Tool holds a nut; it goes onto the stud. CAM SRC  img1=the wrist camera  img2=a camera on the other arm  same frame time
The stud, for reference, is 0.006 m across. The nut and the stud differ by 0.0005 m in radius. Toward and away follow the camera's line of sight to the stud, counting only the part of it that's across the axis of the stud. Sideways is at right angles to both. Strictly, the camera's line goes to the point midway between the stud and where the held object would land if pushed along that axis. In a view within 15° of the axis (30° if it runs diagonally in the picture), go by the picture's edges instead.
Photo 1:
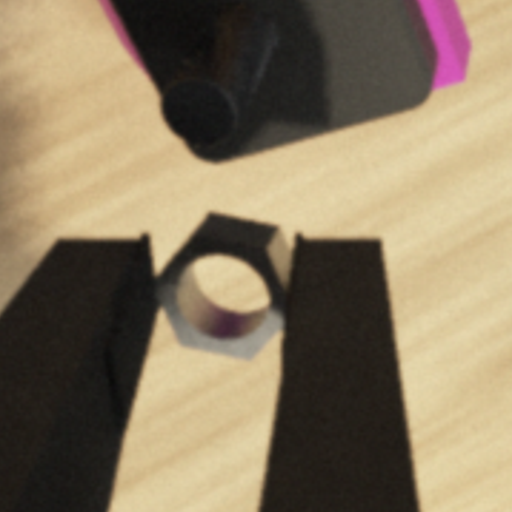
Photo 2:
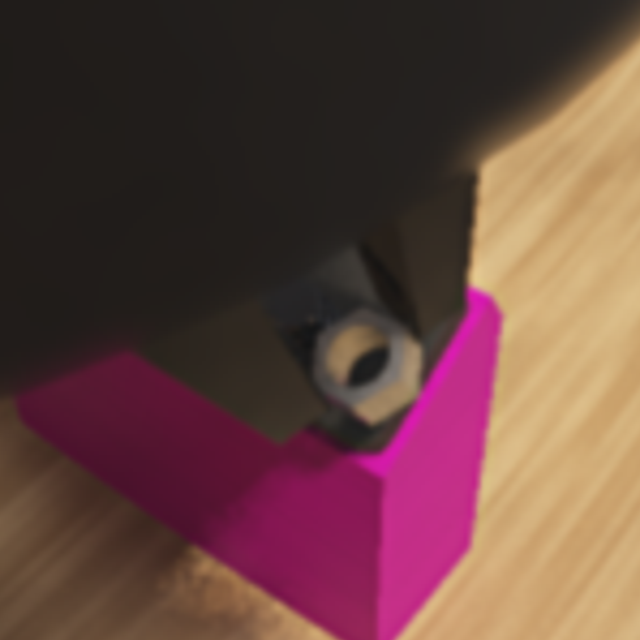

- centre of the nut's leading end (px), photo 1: [238, 271]
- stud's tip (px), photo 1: [197, 113]
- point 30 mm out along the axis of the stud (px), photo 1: [51, 366]
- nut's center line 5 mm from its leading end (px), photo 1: [223, 298]
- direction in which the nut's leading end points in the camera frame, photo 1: [0.08, -0.42, 0.91]
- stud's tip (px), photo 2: [293, 303]
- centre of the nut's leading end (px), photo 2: [377, 376]
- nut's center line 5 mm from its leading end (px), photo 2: [359, 357]
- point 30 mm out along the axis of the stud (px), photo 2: [180, 197]
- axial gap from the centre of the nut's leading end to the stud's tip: 1 mm
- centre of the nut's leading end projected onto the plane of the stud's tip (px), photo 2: [379, 378]
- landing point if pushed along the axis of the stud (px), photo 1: [241, 264]
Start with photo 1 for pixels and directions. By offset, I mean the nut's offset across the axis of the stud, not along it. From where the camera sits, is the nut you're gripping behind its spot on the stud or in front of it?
Behind
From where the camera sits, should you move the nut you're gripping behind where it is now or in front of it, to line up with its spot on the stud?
In front
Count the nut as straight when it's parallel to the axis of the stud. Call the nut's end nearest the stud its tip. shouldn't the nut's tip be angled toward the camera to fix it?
yes
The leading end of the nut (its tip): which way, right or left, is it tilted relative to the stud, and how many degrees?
Right, 3.7°
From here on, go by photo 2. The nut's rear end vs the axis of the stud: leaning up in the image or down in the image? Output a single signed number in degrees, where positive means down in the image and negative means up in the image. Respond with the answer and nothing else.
-8.7
